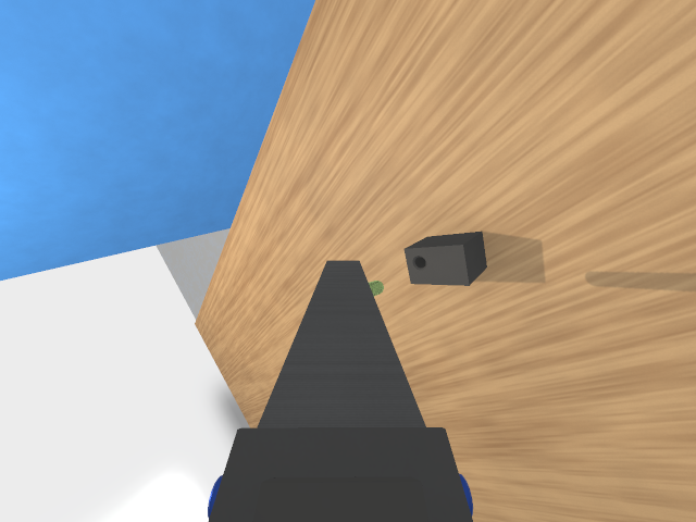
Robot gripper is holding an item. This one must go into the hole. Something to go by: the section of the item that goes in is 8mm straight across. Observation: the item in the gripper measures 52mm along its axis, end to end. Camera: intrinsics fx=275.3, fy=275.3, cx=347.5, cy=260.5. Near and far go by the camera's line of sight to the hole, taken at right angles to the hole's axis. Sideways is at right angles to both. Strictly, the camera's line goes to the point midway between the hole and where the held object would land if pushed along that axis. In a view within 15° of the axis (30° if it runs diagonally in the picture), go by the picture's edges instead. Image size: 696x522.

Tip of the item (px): (377, 287)
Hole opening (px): (419, 263)
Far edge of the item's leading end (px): (372, 290)
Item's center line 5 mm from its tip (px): (373, 288)
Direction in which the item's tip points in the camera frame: [0.51, -0.05, 0.86]
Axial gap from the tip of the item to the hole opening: 53.6 mm
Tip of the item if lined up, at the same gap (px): (375, 291)
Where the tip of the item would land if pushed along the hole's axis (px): (422, 259)
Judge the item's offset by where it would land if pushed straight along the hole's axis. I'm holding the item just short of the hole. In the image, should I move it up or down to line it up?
down
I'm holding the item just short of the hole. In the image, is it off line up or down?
up
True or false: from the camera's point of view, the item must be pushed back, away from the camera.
True
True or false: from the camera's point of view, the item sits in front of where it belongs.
True
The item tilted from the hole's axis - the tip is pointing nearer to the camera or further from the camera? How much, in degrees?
Can't tell exactly from this view: somewhere between 6° further and 38° further. A closer look or another angle would help.
